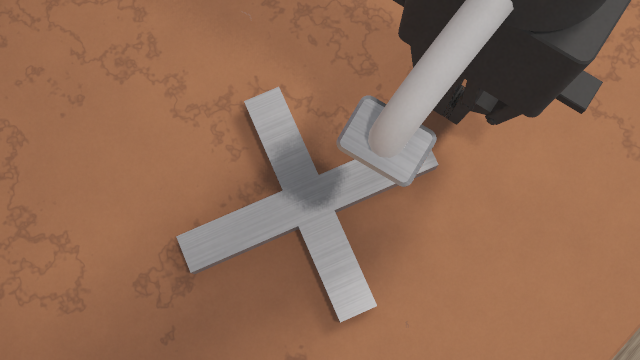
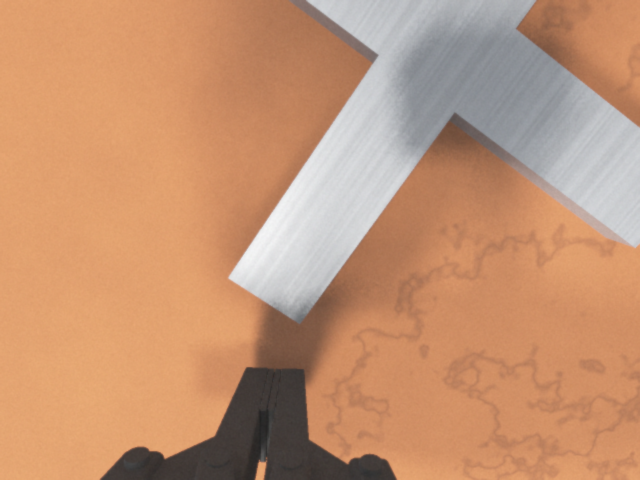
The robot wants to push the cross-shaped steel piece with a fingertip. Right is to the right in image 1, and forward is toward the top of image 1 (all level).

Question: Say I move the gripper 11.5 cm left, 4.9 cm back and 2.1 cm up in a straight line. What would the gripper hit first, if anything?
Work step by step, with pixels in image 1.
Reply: Path of the gripper's tip: (451, 107) to (244, 184)
Height above the table: 0.7 cm to 2.8 cm
After 1.9 cm, a finger hits the cross-shaped steel piece at (421, 131).
Answer: The cross-shaped steel piece
